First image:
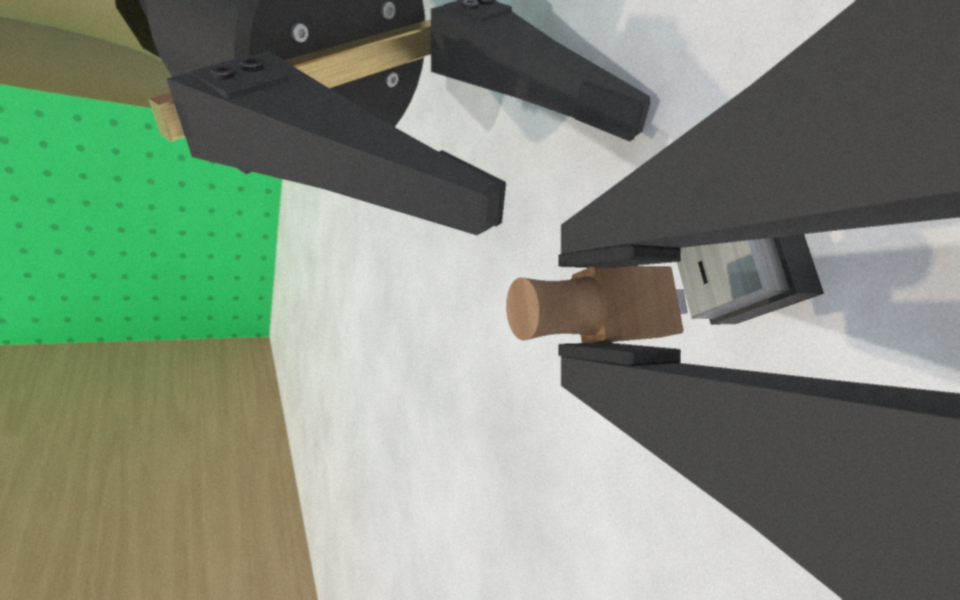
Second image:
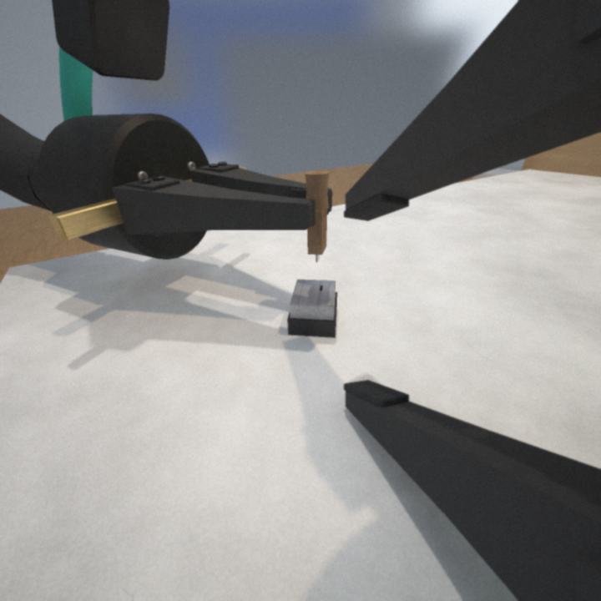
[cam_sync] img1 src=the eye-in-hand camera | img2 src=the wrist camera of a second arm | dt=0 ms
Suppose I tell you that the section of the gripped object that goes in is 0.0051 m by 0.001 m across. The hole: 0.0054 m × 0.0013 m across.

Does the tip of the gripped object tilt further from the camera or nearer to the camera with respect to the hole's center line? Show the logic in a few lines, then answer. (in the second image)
If it were straight, the gripped object would be seen about 66° from end-on
It's seen about 68° from end-on
Its rear end leans 68 - 66 = 2° further from the camera, so its tip points nearer to the camera
Final answer: Nearer
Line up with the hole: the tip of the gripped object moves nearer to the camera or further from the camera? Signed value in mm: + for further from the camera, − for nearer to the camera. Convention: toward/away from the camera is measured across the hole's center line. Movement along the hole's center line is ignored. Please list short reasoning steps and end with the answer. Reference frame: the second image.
The second image: tip at (317, 260), hole at (321, 288)
The first image: tip at (684, 301), hole at (702, 272)
Let g be the gap along the axis, d the offset away from the second image's camera, and s the offset to the right in the second image
s ≈ -1.9 mm
In the second image it looks 13.3 mm out along the axis: 0.87 g + 0.49 d = 13.3
In the first image it looks 6.1 mm across the axis (down is positive): 0.9 d + 0.45 s = 6.1
Solving: g = 10.9 mm, d = 7.7 mm
Final answer: -7.7
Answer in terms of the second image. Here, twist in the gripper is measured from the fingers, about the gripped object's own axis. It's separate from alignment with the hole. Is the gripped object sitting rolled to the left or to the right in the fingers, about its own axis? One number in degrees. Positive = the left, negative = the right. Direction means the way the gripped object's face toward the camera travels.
-12
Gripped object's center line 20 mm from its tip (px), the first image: (609, 305)
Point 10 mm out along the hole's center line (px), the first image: (669, 271)
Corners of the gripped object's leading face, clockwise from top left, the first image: (679, 290), (683, 288), (688, 313), (684, 314)
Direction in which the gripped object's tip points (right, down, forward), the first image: [0.88, -0.03, 0.48]
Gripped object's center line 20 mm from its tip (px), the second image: (317, 219)
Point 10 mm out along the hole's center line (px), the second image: (321, 269)
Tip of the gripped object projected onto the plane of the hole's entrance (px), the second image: (317, 280)
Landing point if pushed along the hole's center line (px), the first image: (720, 301)
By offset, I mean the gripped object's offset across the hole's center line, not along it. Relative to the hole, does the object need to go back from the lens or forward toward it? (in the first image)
Back from the lens, 5.0 mm.
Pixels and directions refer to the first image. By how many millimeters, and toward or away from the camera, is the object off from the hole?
5.0 mm toward the camera.
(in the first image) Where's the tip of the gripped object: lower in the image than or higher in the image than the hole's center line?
Lower
